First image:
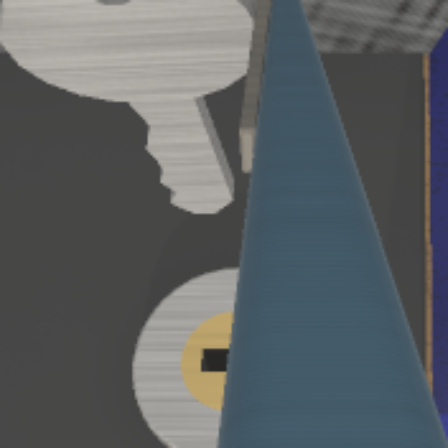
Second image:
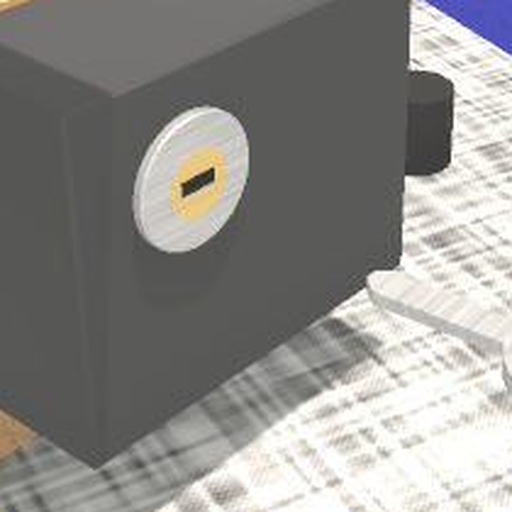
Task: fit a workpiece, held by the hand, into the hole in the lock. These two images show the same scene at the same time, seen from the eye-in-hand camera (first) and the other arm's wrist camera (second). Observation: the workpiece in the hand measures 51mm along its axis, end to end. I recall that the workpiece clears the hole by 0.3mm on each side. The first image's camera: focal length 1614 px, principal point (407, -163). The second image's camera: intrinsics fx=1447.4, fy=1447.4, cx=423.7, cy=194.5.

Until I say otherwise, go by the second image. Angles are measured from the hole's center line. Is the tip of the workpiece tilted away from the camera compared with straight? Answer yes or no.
no

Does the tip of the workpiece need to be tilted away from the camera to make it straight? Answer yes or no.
yes

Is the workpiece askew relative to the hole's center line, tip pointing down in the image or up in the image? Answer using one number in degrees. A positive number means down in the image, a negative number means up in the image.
3
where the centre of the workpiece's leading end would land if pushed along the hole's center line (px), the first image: (234, 335)
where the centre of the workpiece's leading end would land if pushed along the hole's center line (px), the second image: (198, 199)
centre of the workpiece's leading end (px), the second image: (370, 280)
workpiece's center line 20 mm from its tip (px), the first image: (170, 117)
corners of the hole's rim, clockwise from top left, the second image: (180, 183), (214, 166), (214, 181), (181, 199)
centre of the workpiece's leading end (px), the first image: (206, 203)
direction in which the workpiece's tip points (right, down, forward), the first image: [0.09, 0.63, 0.77]
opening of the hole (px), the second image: (197, 182)
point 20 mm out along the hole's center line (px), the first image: (218, 298)
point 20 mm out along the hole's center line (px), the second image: (284, 222)
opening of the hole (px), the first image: (231, 360)
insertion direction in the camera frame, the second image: [-0.79, -0.34, 0.51]

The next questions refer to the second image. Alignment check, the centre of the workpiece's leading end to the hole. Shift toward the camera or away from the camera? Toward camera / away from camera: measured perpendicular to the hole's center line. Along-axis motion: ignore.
toward

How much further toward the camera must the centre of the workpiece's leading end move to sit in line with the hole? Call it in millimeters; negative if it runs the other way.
2.1
